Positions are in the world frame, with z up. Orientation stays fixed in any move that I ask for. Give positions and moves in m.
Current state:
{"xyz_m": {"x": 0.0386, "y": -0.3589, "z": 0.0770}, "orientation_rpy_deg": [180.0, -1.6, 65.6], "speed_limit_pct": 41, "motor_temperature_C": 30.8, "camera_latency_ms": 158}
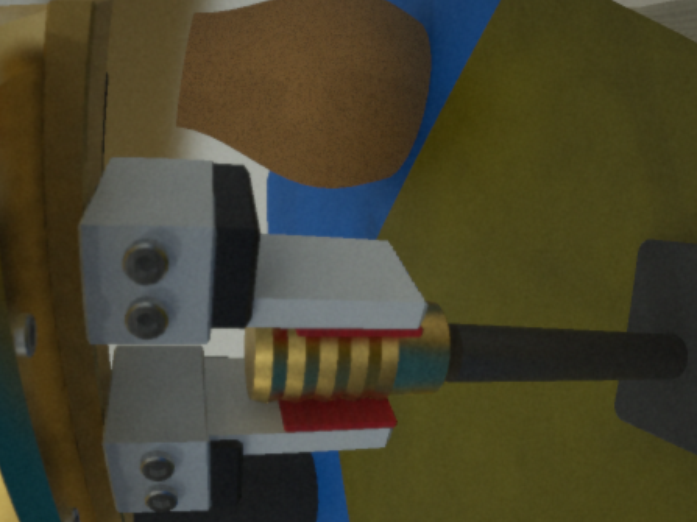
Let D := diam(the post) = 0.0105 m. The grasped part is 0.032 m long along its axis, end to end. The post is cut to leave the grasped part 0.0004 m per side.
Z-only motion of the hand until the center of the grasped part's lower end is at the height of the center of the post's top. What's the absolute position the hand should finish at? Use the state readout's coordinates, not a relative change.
{"x": 0.0386, "y": -0.3589, "z": 0.0740}
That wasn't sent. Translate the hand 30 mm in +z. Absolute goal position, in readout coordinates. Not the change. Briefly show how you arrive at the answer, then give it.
Now at {"x": 0.0386, "y": -0.3589, "z": 0.0770}
Move by {"x": 0.0000, "y": 0.0000, "z": 0.0300}
x: 0.0386 + 0.0000 = 0.0386
y: -0.3589 + 0.0000 = -0.3589
z: 0.0770 + 0.0300 = 0.1070
=> {"x": 0.0386, "y": -0.3589, "z": 0.1070}
